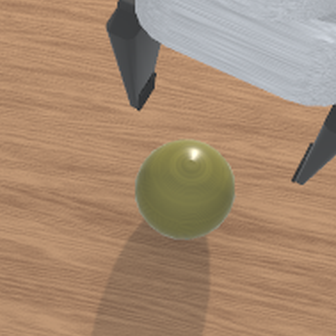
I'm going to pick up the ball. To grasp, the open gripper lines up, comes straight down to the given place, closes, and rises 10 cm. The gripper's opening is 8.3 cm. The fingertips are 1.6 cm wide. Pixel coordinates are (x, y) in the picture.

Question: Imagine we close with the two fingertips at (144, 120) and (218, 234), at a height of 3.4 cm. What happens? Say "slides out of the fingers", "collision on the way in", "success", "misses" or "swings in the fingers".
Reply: success
